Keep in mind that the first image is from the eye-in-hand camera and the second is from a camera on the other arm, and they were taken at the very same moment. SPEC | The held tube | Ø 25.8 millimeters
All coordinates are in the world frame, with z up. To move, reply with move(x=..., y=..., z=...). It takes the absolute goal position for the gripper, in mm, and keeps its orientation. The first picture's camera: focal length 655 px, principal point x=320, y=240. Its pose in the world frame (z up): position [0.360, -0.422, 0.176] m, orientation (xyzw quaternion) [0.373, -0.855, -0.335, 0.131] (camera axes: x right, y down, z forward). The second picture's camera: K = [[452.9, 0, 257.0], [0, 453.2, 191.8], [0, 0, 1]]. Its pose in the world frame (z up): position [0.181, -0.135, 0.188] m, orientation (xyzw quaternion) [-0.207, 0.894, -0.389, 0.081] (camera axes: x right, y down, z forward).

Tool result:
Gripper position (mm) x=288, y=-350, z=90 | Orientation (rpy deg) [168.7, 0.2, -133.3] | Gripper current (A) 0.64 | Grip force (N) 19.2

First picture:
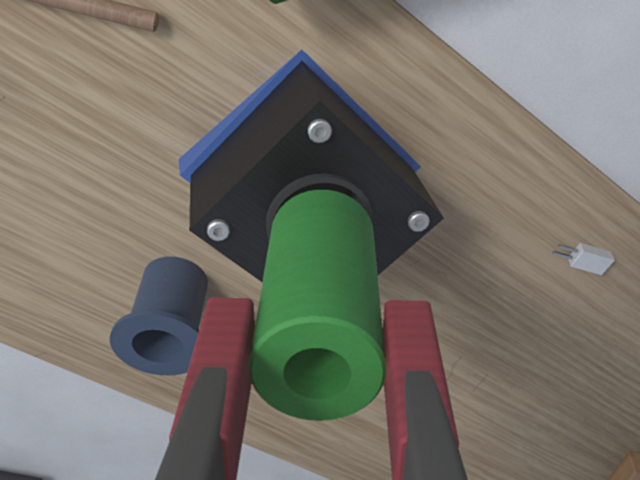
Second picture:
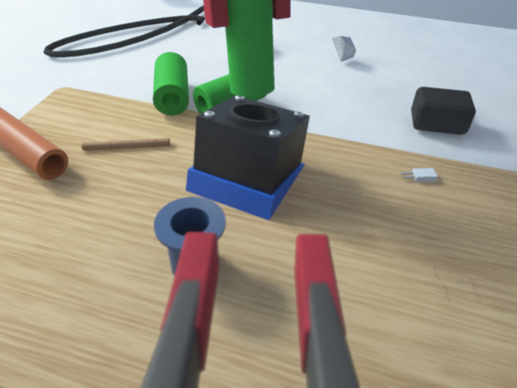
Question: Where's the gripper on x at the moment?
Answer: 288
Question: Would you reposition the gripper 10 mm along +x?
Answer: move(x=298, y=-350, z=90)
